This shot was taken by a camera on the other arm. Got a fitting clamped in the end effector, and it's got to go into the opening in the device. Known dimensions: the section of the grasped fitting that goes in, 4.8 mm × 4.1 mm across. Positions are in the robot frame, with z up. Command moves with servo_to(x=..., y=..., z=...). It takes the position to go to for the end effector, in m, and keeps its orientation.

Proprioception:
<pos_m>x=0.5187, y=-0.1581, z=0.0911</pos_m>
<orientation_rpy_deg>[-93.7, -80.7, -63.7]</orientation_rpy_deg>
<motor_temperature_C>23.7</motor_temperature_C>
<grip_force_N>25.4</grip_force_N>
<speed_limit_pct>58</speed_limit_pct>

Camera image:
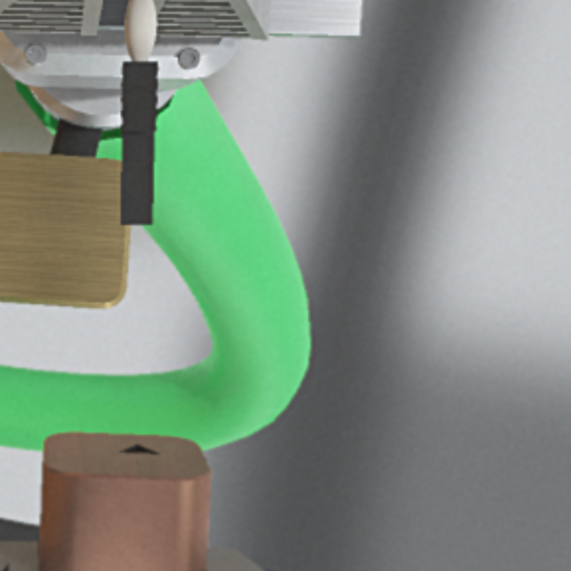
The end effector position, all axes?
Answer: x=0.5187, y=-0.1581, z=0.0911

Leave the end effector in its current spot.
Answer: servo_to(x=0.5187, y=-0.1581, z=0.0911)
